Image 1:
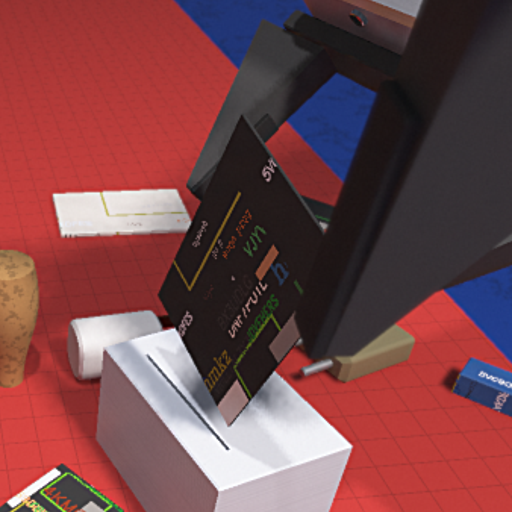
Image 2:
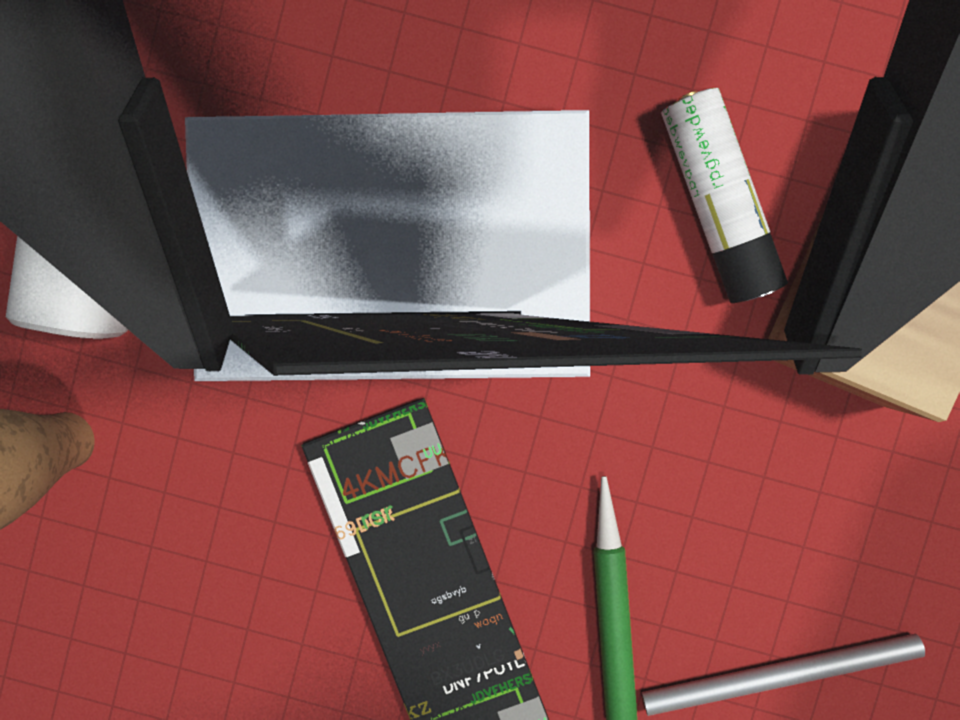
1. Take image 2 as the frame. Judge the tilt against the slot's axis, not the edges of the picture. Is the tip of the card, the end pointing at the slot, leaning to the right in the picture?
No
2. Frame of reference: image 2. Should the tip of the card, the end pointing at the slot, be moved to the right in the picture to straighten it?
Yes
